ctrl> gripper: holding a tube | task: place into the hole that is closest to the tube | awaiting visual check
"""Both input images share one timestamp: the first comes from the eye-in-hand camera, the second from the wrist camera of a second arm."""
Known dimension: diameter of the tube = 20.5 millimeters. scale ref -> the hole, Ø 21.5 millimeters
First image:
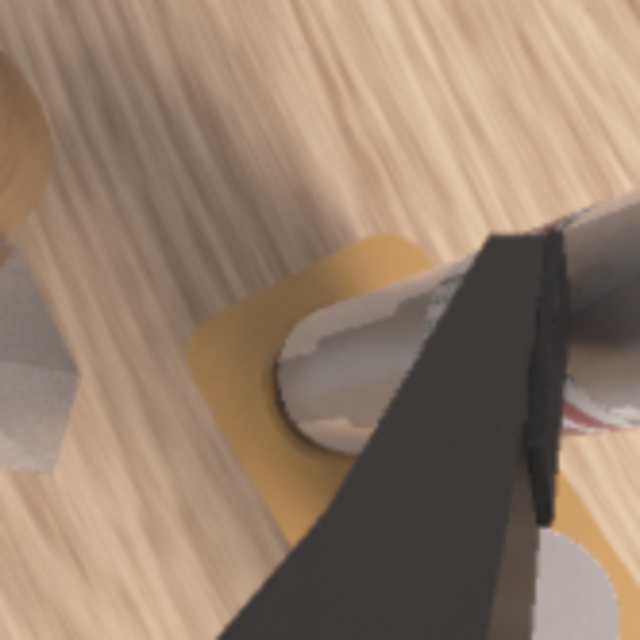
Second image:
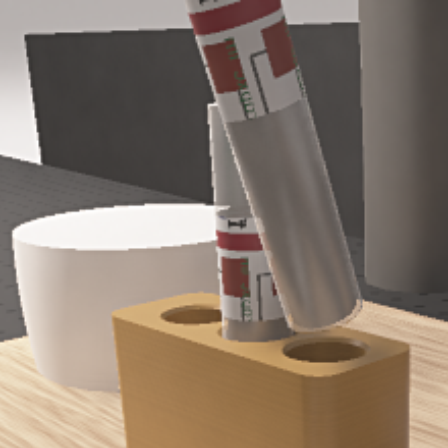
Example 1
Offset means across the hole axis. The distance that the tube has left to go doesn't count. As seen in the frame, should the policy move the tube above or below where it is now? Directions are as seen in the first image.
Below
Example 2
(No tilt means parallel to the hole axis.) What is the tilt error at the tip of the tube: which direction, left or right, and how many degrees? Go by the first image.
Left, 15.6°
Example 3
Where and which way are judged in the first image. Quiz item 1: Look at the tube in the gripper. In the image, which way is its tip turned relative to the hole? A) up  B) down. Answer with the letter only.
B
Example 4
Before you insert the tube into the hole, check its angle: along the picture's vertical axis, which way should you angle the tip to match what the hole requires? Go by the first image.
Up
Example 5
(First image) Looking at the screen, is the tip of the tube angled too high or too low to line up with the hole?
Too low
